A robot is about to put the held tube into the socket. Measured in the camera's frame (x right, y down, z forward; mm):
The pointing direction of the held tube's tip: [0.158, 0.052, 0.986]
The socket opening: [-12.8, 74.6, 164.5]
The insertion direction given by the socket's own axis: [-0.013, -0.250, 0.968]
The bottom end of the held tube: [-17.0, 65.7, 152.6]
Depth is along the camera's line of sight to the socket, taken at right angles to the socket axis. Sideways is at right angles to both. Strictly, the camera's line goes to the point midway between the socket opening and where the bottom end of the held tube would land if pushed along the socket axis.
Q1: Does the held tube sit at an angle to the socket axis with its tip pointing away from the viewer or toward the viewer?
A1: away
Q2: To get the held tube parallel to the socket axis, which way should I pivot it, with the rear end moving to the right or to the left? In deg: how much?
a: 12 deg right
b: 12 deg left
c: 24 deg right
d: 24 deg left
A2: a
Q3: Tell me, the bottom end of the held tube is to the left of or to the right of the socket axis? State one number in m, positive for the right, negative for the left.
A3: -0.006
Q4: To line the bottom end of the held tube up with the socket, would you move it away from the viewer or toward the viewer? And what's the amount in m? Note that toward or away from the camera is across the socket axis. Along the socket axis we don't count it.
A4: 0.011 m away
